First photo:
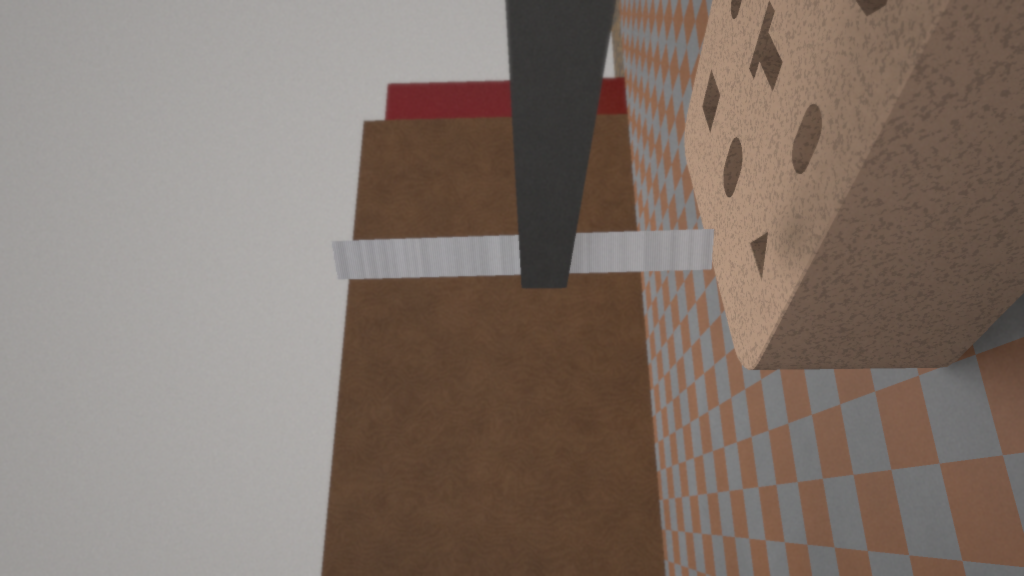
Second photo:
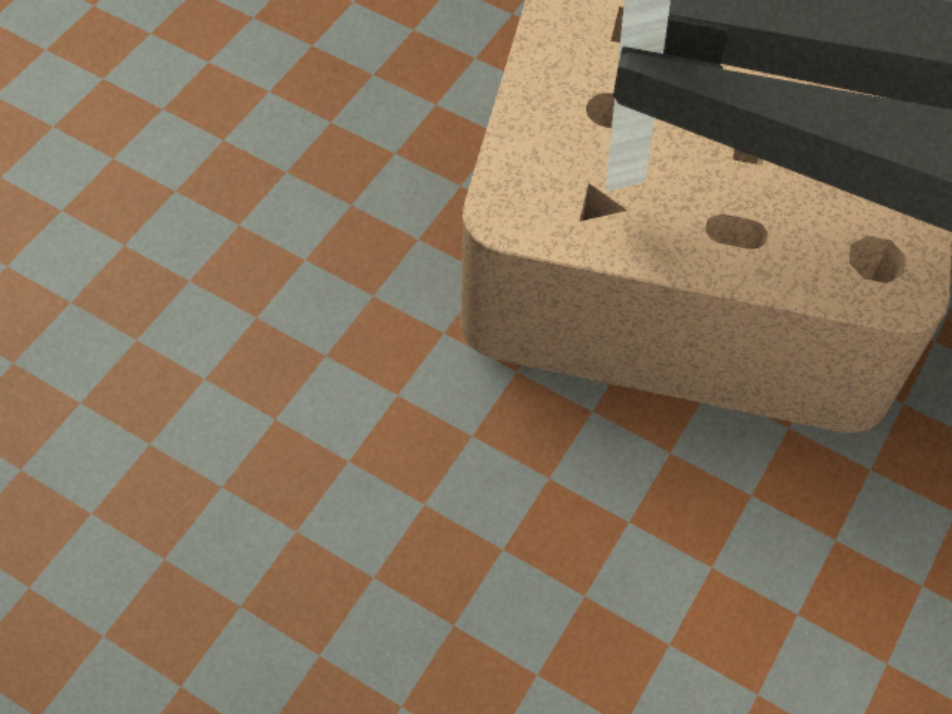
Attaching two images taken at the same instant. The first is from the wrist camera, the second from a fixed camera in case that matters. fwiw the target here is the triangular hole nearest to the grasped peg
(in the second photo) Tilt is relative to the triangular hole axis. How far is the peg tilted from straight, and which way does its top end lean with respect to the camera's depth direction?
2 degrees, top end away from the camera

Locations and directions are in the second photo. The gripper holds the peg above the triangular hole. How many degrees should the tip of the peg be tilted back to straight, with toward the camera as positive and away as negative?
-2°

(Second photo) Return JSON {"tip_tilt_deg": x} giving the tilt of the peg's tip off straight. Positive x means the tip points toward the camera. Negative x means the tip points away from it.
{"tip_tilt_deg": 2}

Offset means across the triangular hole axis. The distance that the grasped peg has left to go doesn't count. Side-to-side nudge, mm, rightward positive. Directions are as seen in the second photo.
-3 mm

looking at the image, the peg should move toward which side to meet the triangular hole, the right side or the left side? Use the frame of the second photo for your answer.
the left side

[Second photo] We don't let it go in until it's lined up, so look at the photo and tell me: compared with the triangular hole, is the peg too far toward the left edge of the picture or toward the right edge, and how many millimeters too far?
Toward the right edge, 3 mm

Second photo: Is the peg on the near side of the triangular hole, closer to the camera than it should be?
Yes

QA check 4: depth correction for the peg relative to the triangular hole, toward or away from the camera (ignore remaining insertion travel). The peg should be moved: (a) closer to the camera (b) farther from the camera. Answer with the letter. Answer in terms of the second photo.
b

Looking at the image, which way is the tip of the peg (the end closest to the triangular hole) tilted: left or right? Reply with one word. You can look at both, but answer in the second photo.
right

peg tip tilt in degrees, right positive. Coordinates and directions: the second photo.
3

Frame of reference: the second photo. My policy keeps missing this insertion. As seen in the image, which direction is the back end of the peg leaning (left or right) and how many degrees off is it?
Left, 3 degrees
